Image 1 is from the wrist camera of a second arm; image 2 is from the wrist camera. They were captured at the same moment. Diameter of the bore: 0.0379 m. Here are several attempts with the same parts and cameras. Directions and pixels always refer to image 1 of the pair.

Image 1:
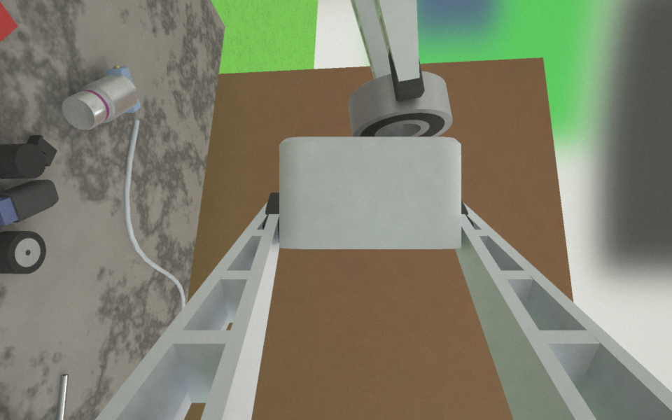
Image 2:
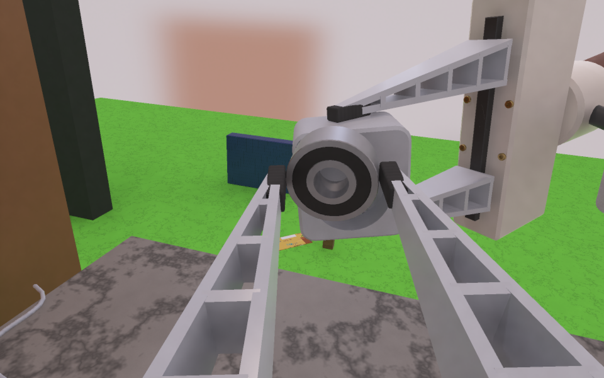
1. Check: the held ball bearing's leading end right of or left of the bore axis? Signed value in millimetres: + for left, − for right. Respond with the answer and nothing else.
-16.8
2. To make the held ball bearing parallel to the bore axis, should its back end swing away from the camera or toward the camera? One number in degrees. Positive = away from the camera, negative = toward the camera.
-10.3

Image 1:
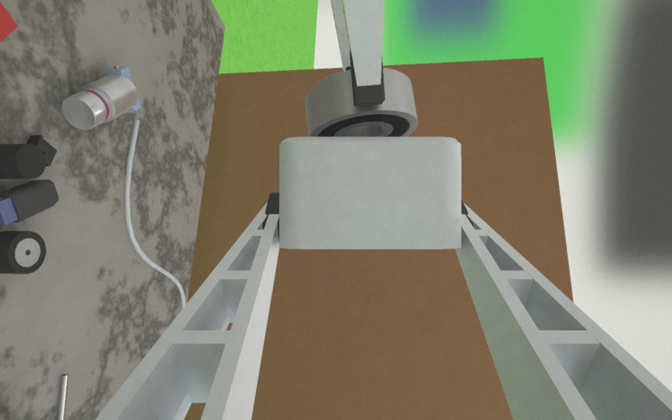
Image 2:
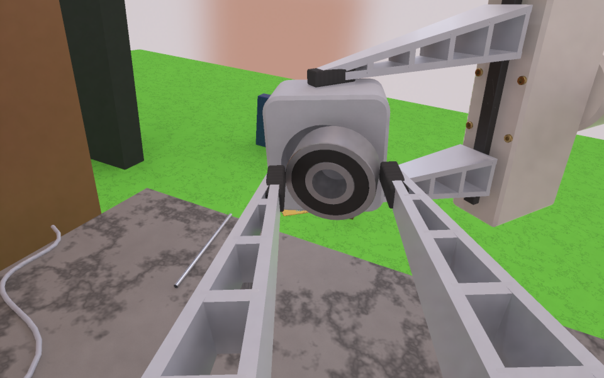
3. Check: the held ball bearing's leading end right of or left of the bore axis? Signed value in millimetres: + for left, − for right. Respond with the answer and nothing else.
-2.7
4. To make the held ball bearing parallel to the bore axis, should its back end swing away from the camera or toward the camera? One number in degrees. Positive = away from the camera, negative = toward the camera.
-9.2

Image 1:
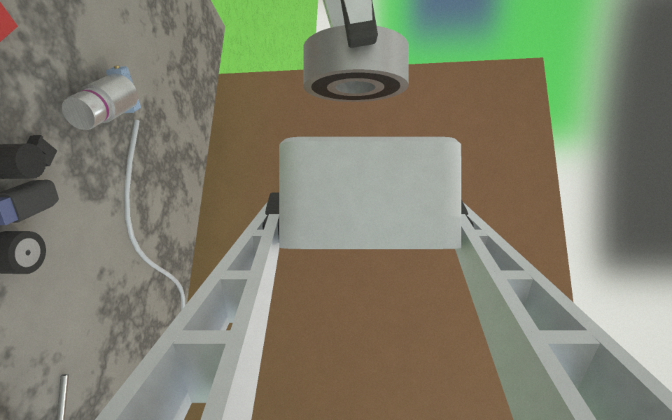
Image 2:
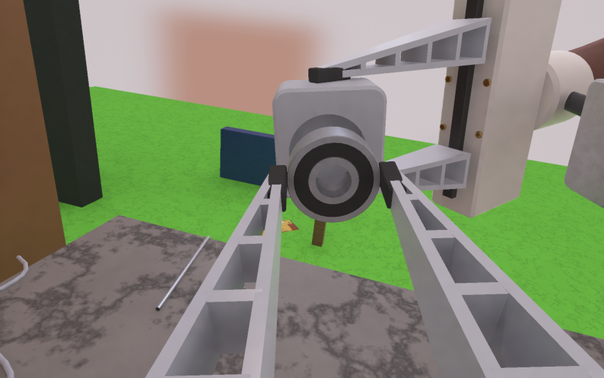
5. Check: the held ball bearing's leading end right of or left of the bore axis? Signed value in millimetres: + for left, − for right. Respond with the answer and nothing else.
0.0
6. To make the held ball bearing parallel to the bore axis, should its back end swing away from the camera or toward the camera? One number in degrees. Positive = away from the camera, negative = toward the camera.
0.0
